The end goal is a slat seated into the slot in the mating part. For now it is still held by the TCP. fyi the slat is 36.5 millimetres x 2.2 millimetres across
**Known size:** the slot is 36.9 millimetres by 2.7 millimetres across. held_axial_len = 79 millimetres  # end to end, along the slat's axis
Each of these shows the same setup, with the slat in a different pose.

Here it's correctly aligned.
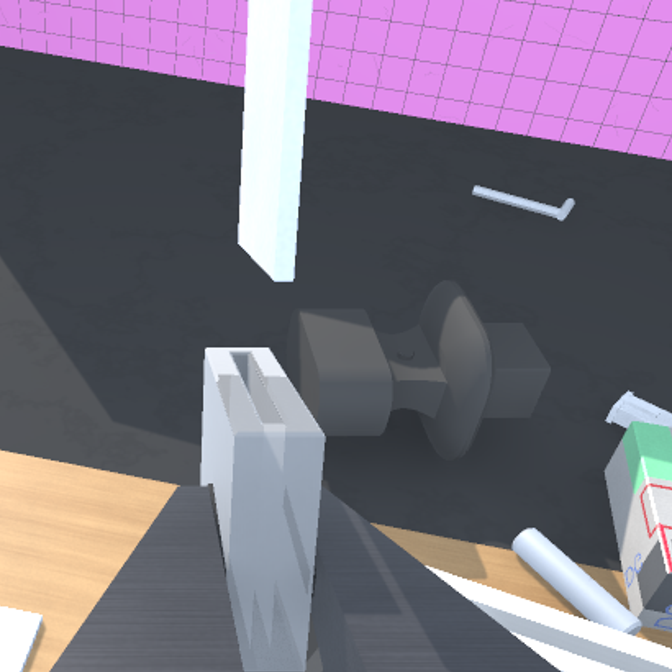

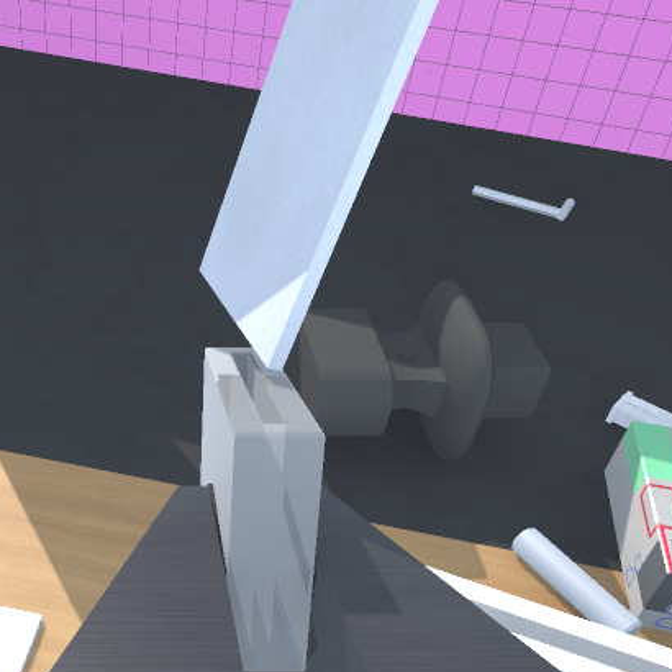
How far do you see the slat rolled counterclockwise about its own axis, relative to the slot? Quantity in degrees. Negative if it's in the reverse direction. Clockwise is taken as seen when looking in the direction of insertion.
+13
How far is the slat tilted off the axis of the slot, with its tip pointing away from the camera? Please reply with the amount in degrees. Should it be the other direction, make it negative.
+8
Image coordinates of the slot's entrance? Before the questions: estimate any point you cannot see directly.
[255, 382]
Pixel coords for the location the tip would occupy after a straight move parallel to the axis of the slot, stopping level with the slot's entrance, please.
[234, 353]

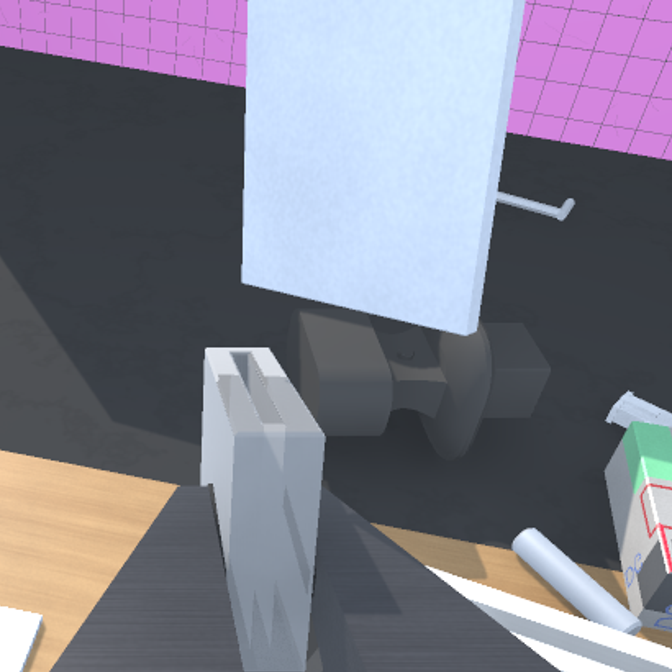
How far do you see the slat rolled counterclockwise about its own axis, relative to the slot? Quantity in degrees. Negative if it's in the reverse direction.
+39
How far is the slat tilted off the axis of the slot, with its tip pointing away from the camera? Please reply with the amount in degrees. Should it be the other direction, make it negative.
+5
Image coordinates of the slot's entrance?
[255, 382]
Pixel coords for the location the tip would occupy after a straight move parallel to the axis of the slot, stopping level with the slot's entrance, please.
[339, 388]

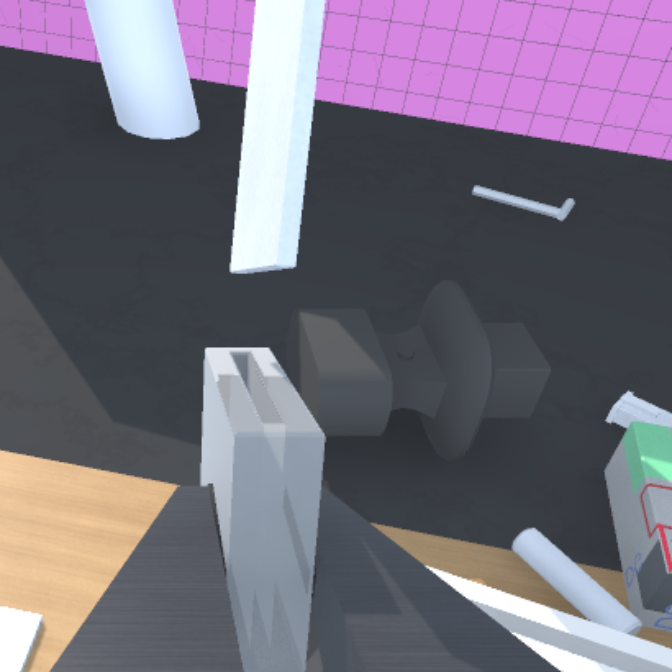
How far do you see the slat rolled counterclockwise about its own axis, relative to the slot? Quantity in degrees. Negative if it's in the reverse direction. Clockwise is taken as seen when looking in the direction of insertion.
+2
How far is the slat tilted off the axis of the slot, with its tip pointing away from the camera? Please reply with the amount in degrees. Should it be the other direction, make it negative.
-10
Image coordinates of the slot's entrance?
[255, 382]
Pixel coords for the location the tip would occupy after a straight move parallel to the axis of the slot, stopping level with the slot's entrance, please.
[252, 377]

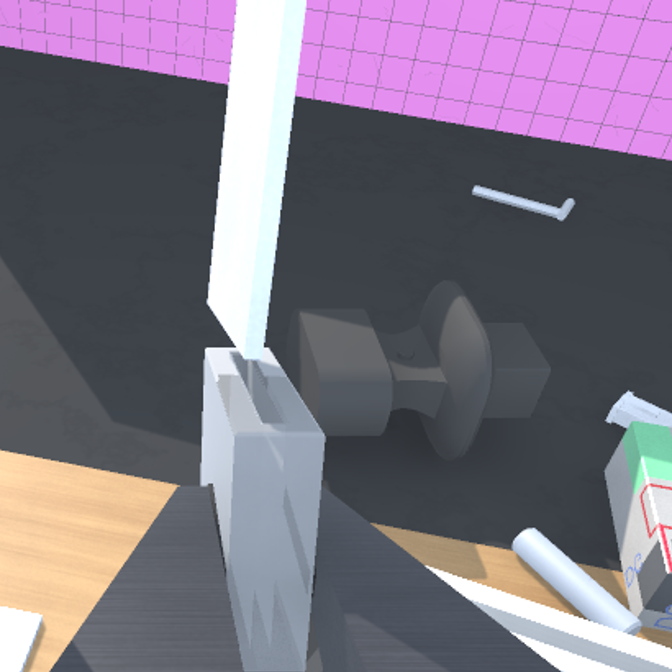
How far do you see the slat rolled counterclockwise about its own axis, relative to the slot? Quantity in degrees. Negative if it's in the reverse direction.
+2
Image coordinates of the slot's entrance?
[255, 382]
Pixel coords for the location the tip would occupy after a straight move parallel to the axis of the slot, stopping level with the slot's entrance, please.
[228, 377]

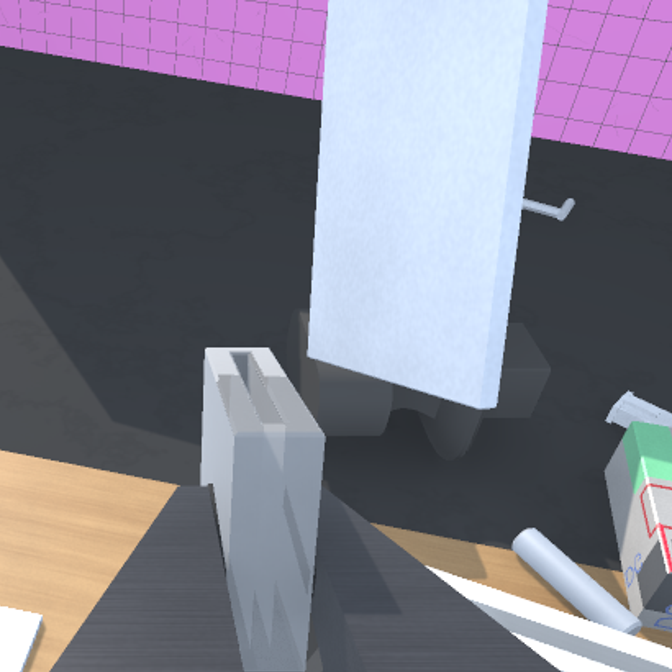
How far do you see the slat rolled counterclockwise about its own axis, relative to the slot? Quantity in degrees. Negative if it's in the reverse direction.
+19
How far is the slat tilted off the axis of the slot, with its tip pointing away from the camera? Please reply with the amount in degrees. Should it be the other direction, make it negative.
-4
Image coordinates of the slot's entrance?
[255, 382]
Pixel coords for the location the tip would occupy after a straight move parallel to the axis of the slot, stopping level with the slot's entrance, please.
[385, 406]

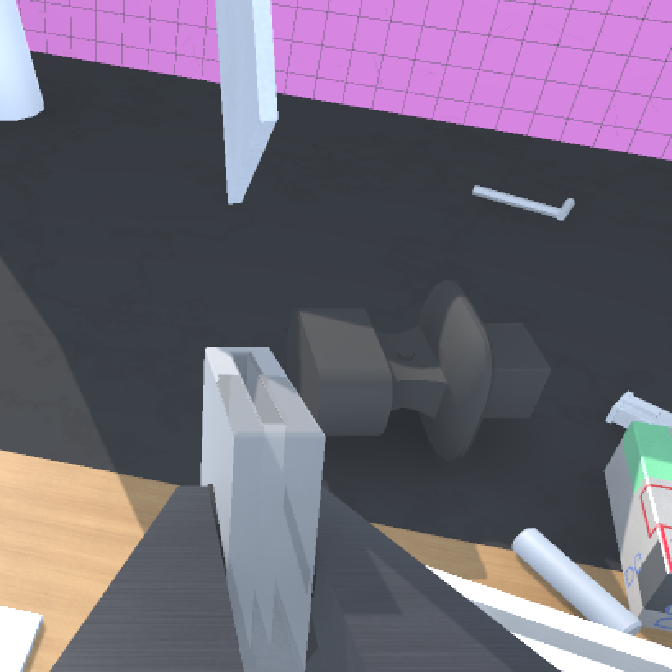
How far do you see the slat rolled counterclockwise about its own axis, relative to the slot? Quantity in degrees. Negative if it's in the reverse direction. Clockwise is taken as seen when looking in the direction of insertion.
+1
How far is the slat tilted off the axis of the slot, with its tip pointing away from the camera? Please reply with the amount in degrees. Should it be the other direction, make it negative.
-19
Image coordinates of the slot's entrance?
[255, 382]
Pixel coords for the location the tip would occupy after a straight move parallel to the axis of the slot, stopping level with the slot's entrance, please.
[240, 356]

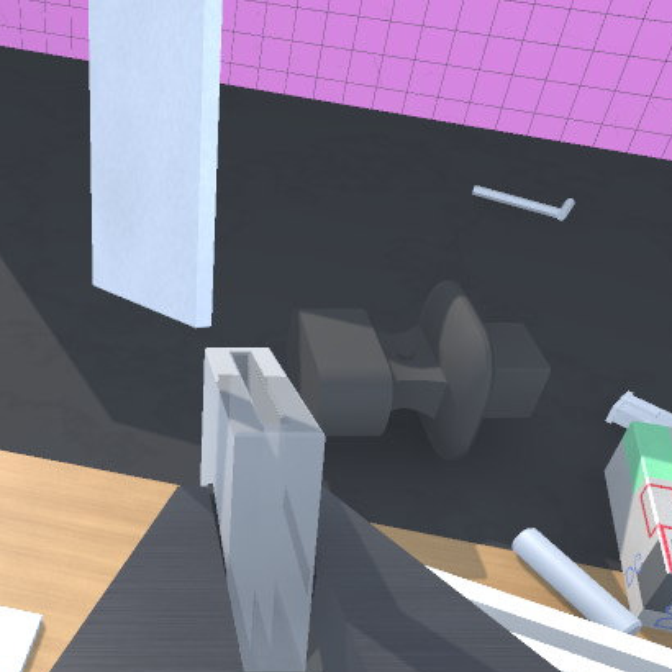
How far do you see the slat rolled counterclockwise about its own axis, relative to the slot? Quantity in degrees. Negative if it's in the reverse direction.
+23
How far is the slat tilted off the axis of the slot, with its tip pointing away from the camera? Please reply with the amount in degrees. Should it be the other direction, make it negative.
0
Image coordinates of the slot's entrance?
[255, 382]
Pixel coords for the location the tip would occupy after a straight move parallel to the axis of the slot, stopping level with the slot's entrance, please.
[144, 368]
